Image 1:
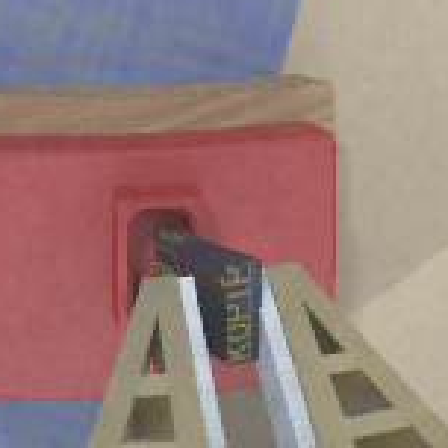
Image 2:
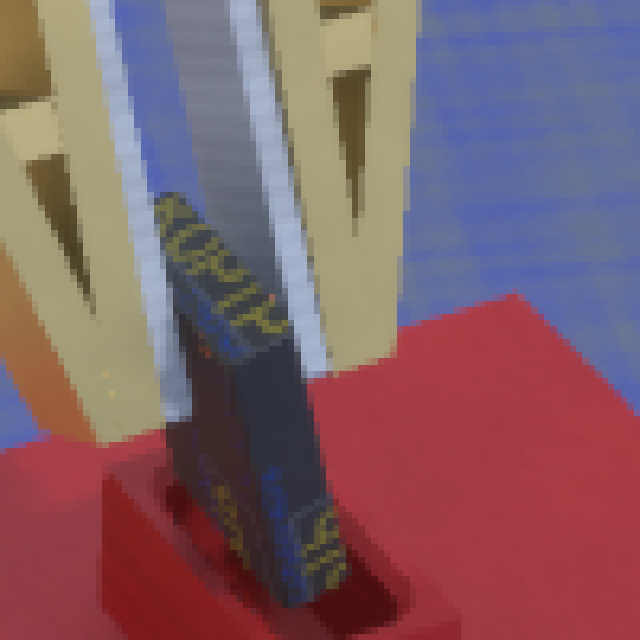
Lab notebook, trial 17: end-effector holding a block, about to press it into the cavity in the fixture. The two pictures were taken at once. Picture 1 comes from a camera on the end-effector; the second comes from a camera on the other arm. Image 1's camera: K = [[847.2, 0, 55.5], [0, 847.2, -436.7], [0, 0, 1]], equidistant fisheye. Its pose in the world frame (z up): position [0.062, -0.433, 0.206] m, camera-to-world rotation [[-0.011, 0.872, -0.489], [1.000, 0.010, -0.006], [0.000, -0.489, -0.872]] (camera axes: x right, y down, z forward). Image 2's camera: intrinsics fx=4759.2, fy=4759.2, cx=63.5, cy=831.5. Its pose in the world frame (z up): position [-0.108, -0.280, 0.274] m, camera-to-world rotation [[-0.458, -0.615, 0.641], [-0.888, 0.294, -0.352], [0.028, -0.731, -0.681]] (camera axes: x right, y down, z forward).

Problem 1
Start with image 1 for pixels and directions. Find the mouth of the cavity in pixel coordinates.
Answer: [162, 269]
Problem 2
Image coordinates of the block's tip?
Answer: [170, 275]
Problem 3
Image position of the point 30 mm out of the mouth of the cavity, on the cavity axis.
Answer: [189, 333]
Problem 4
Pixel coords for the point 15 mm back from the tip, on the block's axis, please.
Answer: [211, 296]
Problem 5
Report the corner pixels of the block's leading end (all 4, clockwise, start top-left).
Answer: [154, 232], [185, 228], [186, 316], [155, 321]
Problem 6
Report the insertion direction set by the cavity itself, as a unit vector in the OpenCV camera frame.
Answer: [0.00, 0.49, 0.87]
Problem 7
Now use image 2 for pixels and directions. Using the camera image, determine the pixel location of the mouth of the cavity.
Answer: [280, 539]
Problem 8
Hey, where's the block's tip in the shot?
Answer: [260, 523]
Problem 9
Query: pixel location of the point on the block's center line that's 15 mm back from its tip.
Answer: [226, 380]
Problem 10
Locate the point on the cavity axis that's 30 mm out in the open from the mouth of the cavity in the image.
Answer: [307, 183]
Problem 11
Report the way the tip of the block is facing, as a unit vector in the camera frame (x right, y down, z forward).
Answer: [0.19, 0.59, 0.79]
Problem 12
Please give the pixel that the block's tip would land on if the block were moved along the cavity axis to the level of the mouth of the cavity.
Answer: [259, 537]
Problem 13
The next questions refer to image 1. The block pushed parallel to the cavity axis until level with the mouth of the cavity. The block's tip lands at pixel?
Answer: [169, 273]
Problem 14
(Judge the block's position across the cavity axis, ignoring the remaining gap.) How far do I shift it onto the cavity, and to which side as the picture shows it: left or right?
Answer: 0.8 mm to the left
